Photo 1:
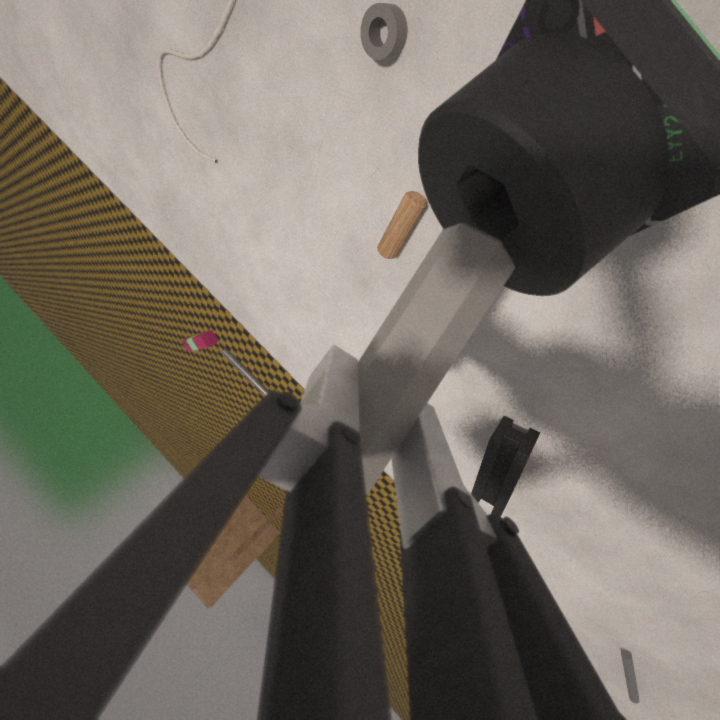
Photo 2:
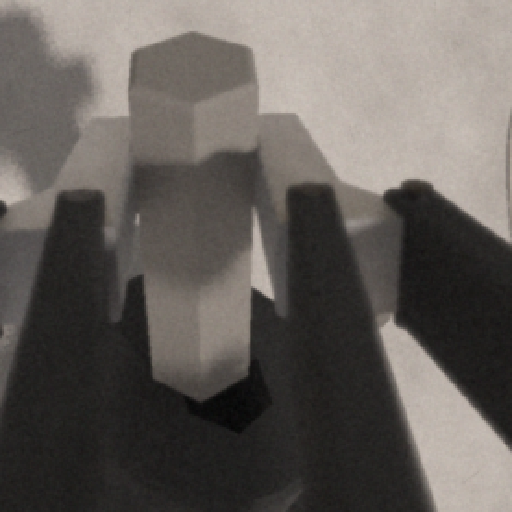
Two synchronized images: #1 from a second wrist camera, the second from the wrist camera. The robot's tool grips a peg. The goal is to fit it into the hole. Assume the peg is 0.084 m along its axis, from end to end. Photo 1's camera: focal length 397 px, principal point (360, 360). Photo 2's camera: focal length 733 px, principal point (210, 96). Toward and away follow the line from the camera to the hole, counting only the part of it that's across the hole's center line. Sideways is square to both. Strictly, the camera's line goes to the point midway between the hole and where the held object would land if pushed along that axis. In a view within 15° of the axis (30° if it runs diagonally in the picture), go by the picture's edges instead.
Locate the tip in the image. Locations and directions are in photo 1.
(480, 244)
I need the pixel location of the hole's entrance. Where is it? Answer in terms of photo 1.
(486, 204)
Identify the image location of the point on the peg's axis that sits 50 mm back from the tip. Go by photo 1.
(392, 380)
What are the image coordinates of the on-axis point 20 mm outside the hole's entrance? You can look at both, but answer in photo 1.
(436, 245)
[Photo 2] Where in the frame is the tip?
(199, 356)
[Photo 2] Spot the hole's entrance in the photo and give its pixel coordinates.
(223, 383)
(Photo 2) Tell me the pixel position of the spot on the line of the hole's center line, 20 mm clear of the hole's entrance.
(250, 334)
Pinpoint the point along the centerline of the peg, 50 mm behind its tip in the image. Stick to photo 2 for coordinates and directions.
(196, 206)
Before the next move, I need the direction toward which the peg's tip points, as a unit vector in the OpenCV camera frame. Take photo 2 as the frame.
[0.01, 0.81, 0.59]
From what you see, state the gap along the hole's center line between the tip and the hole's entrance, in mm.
8 mm
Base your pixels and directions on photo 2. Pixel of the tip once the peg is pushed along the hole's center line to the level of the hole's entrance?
(190, 374)
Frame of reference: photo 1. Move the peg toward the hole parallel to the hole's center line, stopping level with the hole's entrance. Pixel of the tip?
(499, 228)
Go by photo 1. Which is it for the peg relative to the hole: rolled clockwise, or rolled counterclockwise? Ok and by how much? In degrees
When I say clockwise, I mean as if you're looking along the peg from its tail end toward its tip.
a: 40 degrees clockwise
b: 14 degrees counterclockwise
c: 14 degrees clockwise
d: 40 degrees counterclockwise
c
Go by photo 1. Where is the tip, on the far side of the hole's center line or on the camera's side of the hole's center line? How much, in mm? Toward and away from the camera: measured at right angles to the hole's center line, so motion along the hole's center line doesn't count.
Far side, 3 mm
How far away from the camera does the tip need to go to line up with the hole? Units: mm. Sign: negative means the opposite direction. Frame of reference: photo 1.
-3
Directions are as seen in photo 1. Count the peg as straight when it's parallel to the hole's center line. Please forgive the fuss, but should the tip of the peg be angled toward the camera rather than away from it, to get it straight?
No
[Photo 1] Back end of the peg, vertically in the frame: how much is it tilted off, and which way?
18°, down
